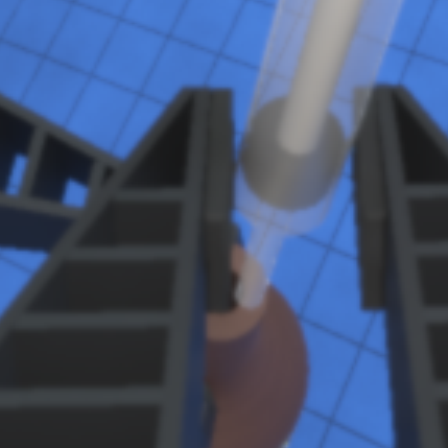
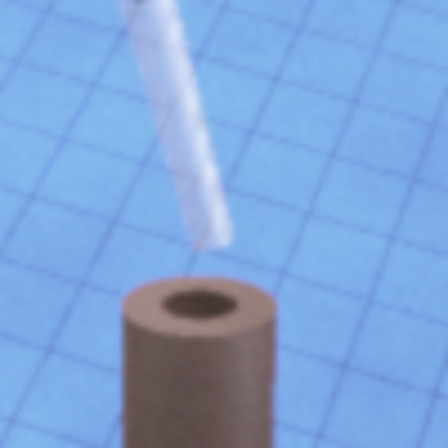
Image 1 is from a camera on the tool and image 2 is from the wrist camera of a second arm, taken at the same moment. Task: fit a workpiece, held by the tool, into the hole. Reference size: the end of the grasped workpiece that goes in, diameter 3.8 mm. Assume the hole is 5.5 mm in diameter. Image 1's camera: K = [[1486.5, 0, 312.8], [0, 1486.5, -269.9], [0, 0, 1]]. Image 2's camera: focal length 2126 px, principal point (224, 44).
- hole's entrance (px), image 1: (221, 290)
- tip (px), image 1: (249, 295)
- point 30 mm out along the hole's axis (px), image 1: (236, 210)
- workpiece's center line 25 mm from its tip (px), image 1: (286, 173)
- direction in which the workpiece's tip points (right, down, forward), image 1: [-0.19, 0.76, 0.63]
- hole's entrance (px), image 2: (199, 304)
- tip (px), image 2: (213, 241)
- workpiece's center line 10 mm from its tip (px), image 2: (177, 112)
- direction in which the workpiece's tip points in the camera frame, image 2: [0.25, 0.94, 0.22]
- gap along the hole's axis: 3.5 mm
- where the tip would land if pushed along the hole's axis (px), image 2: (212, 286)
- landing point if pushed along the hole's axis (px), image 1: (247, 303)
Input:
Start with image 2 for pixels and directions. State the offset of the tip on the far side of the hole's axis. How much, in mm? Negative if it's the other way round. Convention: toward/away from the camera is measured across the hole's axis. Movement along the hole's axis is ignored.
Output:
3.3
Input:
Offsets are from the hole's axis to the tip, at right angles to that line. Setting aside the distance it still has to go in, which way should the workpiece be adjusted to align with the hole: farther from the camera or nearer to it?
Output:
Nearer
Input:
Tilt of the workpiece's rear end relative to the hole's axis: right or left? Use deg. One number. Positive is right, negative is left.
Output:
-15
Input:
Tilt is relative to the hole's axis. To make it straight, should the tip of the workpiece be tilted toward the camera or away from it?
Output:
The tip should be tilted 3° away from the camera.
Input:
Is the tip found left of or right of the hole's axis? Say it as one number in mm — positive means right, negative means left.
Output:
0.9
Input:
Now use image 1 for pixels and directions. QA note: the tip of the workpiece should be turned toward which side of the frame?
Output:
Right
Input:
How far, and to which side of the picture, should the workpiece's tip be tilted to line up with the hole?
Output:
5° to the right
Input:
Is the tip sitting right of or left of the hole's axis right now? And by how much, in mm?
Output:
3.1 mm right
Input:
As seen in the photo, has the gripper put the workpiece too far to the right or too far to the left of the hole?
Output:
It has put it too far to the right.
